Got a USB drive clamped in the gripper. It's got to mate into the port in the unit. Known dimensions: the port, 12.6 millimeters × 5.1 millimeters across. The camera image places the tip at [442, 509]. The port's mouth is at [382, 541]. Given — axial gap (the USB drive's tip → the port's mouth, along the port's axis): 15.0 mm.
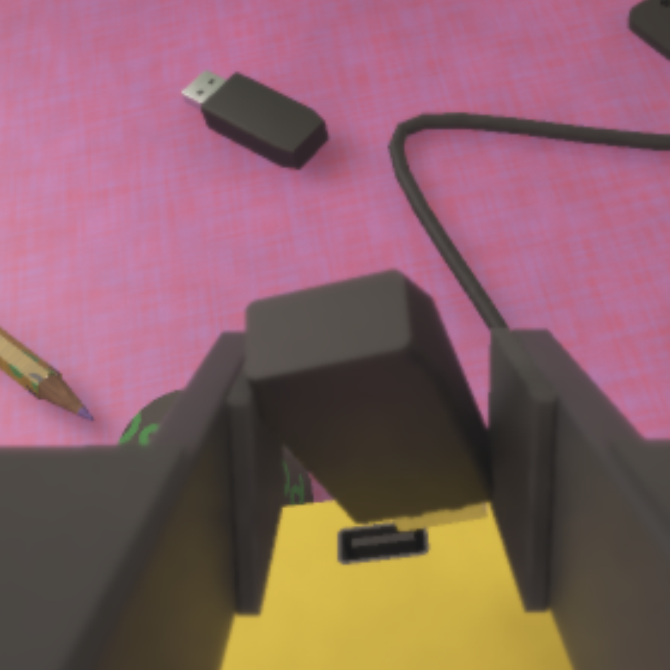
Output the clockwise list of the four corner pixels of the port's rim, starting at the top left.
[340, 532], [422, 521], [425, 551], [341, 561]

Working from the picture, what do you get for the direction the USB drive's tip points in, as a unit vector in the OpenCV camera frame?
[0.27, 0.46, 0.85]

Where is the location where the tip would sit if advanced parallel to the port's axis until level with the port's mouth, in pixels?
[451, 565]

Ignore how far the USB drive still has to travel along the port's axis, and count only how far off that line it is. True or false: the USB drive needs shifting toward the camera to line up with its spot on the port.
False

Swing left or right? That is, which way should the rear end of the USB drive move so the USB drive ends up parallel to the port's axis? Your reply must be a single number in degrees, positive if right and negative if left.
9.8

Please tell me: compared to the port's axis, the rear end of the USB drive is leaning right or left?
left

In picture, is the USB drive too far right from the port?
Yes

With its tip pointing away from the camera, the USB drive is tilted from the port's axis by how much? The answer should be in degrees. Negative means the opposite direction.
11.1

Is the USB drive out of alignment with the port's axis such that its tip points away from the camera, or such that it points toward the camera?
away

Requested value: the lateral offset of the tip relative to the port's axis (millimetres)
11.2 mm
